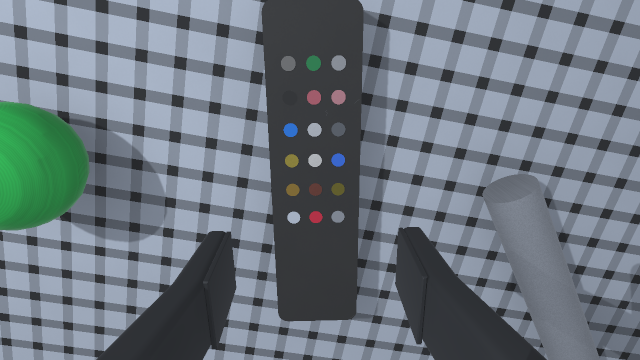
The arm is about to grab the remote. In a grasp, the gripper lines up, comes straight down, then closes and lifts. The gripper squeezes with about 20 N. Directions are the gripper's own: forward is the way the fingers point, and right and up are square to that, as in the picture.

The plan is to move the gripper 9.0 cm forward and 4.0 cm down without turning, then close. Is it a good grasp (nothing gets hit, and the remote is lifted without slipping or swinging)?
Yes
